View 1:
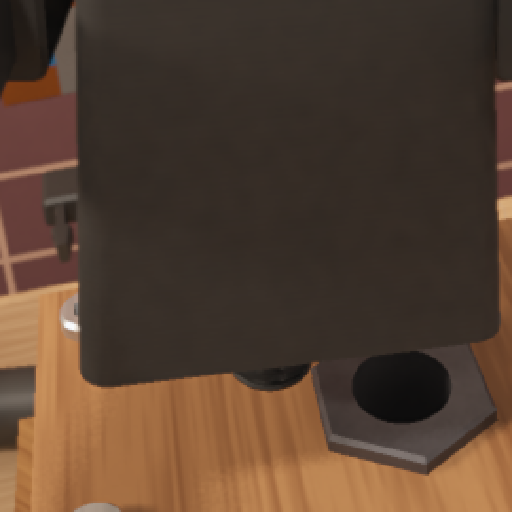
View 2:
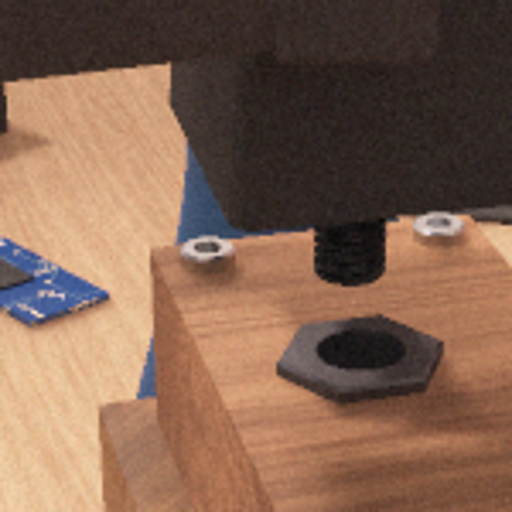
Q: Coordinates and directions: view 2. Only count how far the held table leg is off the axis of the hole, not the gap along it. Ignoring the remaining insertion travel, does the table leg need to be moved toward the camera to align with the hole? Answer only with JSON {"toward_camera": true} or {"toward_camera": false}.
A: {"toward_camera": true}

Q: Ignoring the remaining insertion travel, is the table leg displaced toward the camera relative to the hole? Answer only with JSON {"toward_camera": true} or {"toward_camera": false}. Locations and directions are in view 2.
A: {"toward_camera": false}

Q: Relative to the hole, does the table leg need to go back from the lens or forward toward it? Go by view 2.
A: Forward toward the lens, 11.9 mm.

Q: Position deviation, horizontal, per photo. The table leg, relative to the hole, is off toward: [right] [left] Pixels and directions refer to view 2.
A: Left

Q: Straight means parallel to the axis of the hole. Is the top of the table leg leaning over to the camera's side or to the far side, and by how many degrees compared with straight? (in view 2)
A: To the camera's side, 4 degrees.

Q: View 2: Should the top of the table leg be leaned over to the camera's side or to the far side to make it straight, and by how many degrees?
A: To the far side, 4 degrees.
